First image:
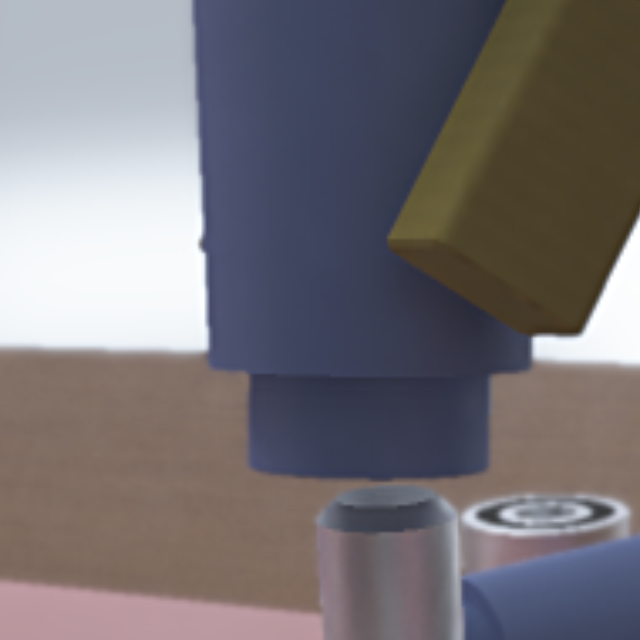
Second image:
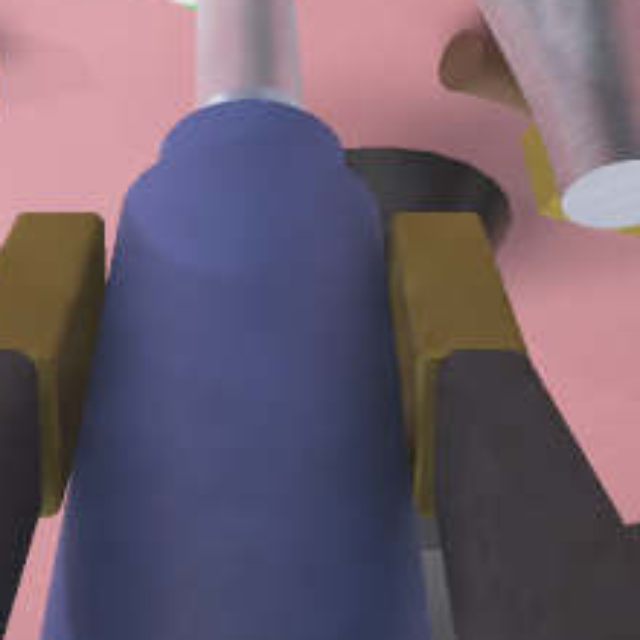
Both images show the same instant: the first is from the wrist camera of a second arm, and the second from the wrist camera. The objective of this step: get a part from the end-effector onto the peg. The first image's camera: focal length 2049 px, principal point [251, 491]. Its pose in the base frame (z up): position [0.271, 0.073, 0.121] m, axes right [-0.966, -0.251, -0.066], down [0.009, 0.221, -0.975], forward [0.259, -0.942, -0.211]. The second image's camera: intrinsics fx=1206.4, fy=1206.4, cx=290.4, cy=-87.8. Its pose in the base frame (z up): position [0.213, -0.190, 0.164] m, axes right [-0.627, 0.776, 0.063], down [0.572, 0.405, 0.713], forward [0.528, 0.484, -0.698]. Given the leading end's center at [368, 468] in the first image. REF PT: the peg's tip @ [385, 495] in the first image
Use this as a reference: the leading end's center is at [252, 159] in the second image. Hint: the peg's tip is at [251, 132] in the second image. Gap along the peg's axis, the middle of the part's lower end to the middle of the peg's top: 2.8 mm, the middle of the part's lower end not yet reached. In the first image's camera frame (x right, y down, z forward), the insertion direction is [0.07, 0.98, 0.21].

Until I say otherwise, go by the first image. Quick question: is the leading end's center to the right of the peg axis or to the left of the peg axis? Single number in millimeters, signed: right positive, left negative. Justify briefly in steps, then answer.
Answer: Leading end at [368, 468], peg at [385, 495]
Gap along the axis ≈ 2.8 mm
Pushed straight on, it lands at [370, 498]
Its miss has a component of 15.5 px left
Scale that way ≈ 10.7 px/mm
Offset = 15.5 / 10.7 = 1.4 mm
Answer: -1.4

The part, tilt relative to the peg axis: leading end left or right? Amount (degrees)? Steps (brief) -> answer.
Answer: Leading end at [368, 468]
30 mm back along its center line: [371, 142]
If it were straight, that would be at [350, 143]
The difference has a component of 21.6 px right
At about 11.03 px/mm, that's 21.6 / 11.03 = 2.0 mm
Its back end leans asin(2.0 / 30) = 4° that way, so its leading end points left
Answer: left, 4 degrees

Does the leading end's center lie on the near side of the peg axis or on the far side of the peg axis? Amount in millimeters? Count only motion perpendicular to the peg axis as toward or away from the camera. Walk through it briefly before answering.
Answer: The first image: leading end at [368, 468], peg at [385, 495]
The second image: leading end at [252, 159], peg at [251, 132]
Let g be the gap along the axis, d the offset away from the first image's camera, and s the offset to the right in the first image
s ≈ -1.4 mm
In the first image it looks 2.6 mm out along the axis: 0.98 g + 0.22 d = 2.6
In the second image it looks -0.1 mm across the axis (right is positive): -0.89 d + 0.46 s = -0.1
Solving: g = 2.8 mm, d = -0.6 mm
Answer: near side, 0.6 mm

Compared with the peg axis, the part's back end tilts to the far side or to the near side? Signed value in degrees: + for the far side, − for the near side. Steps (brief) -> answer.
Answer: If it were straight, the part would be seen about 78° from end-on
It's seen about 84° from end-on
Its back end leans 84 - 78 = 6° to the far side, so its leading end points to the near side
Answer: 6
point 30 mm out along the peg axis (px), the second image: [263, 372]
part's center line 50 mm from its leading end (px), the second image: [238, 603]
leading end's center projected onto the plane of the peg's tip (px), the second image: [251, 139]
